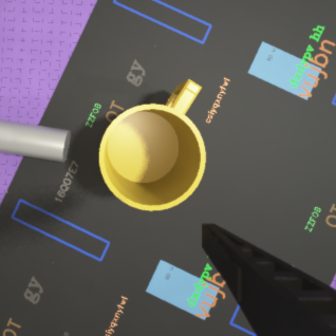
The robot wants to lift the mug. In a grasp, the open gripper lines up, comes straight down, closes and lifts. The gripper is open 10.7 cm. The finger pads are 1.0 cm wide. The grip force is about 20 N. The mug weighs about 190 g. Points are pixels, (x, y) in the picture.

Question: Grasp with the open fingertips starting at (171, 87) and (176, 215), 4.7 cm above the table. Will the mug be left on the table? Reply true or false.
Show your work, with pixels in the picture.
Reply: Way in: clear.
The fingers overlap it by 3.0 cm from their tips.
Width at the pads: 7.5 cm
Once gripped, the pads press on it about 20° from head-on.
Weight: about 190 g
Center of mass: (149, 144), 1.9 cm horizontally from the middle of where it's gripped
The pads can hold that.
Answer: false
